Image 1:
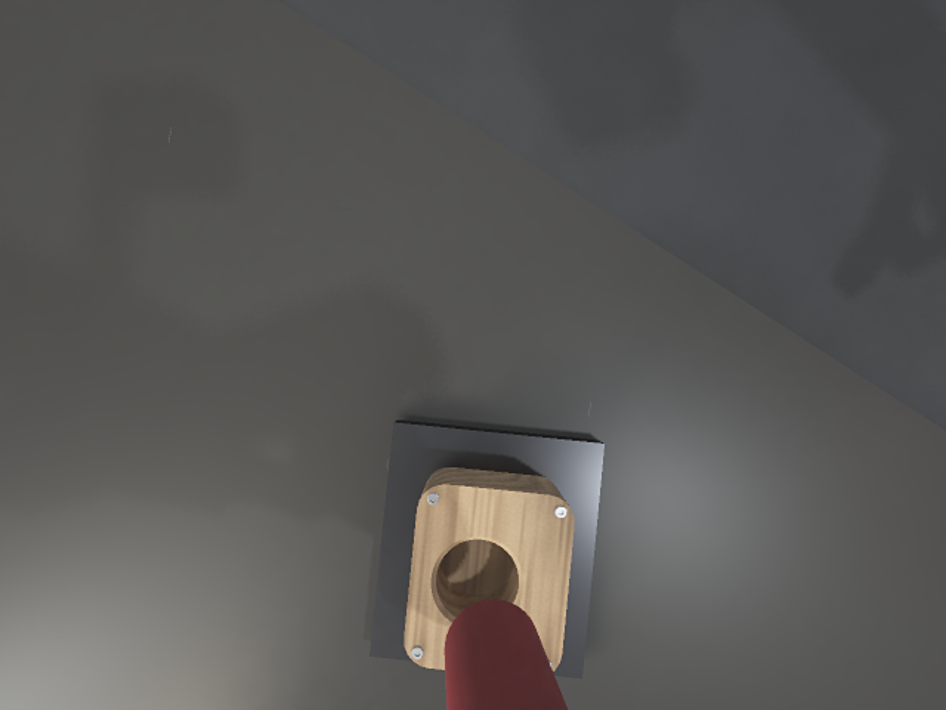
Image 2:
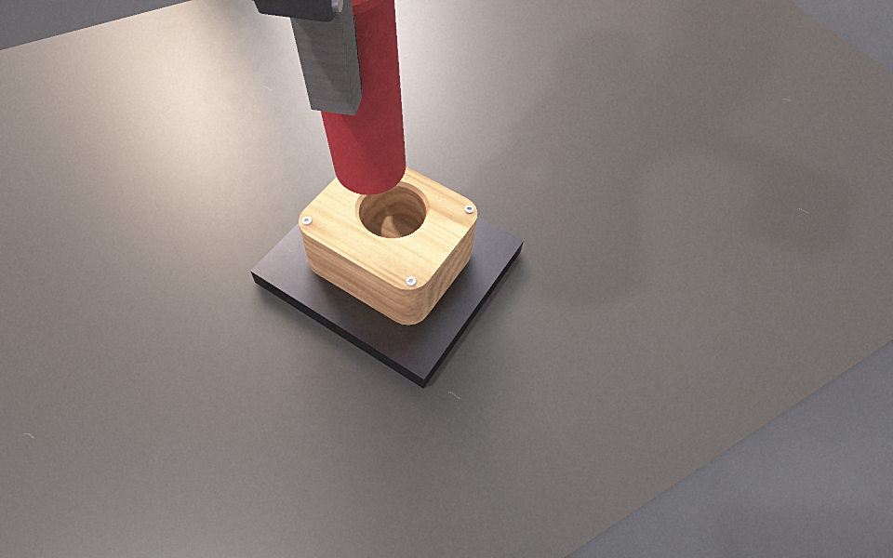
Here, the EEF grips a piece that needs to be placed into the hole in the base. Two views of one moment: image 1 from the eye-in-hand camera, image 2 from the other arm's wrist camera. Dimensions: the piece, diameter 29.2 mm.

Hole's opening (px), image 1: (477, 583)
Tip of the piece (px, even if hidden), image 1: (491, 644)
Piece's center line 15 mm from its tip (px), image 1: (497, 674)
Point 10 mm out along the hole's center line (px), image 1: (477, 596)
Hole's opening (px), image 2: (392, 208)
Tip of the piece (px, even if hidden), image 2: (370, 168)
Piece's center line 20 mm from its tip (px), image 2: (365, 135)
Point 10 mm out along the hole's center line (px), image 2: (392, 194)
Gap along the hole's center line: 26.7 mm
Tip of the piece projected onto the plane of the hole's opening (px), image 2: (373, 209)
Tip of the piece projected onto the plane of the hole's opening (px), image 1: (489, 603)

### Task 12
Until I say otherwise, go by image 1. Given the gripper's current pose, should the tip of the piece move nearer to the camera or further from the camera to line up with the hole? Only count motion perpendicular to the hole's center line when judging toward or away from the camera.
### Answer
Nearer

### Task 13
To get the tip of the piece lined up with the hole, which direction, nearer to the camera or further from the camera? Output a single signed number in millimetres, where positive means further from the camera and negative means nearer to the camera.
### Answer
-7.4

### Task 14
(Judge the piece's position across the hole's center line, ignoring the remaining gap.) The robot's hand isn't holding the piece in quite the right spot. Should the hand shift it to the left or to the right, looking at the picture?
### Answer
It should shift it to the left.

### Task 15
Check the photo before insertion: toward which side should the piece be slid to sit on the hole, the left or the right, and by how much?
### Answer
The left, 4.0 mm

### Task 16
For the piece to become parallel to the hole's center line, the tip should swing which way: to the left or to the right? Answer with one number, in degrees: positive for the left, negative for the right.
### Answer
-5

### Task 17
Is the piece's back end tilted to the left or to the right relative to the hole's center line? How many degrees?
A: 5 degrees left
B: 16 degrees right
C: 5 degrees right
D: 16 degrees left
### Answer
C

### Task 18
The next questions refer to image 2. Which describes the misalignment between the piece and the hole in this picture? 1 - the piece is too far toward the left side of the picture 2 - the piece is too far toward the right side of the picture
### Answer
1
